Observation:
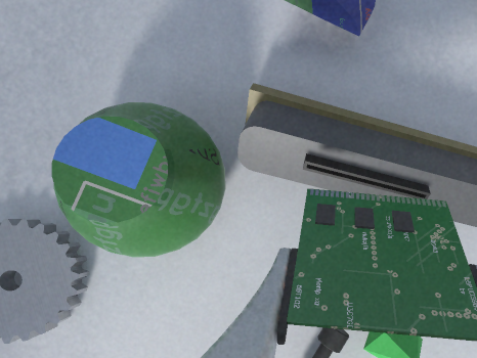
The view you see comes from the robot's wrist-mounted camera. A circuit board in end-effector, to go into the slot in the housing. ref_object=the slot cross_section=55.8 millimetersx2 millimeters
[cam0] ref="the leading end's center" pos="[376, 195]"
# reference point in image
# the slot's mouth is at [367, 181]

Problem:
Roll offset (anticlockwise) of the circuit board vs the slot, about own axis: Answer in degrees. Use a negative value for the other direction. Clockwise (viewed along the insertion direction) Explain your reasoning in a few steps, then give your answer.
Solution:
Across its leading end, its midline runs from [309, 189] to [443, 202]
Matched to the slot, that would run from [311, 179] to [438, 211]
So it's rolled about 11° anticlockwise
Final answer: 11

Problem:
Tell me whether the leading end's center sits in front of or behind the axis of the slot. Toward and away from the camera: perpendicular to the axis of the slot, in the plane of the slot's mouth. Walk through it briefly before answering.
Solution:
Leading end at [376, 195], slot at [367, 181]
Gap along the axis ≈ 15.5 mm
Pushed straight in, it lands at [374, 173]
Its miss has a component of 7.6 px toward the viewer
Scale that way ≈ 1.85 px/mm
Offset = 7.6 / 1.85 = 4.1 mm
Final answer: In front
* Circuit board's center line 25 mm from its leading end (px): [381, 241]
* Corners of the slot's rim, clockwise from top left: [308, 164], [425, 194], [423, 198], [307, 168]
